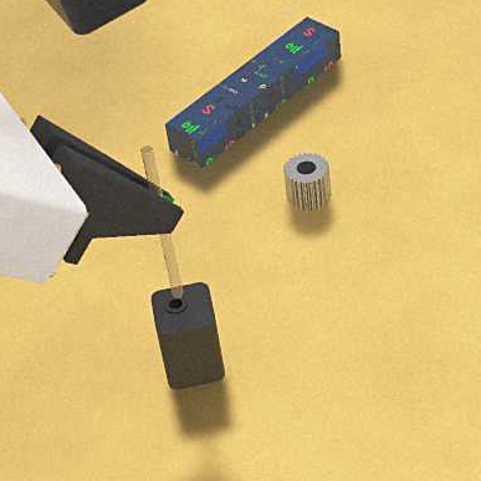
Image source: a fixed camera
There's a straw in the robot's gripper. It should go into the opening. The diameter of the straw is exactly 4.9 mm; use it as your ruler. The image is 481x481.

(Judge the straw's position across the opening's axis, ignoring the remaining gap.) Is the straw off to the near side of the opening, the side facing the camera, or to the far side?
near
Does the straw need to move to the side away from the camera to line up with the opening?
Yes
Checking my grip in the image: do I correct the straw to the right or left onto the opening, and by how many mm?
Left, 2 mm
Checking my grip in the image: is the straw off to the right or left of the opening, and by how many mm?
Right, 2 mm
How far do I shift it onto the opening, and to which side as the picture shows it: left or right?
2 mm to the left
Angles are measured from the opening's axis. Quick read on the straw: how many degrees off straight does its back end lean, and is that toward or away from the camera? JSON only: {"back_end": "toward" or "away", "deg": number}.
{"back_end": "away", "deg": 2.2}
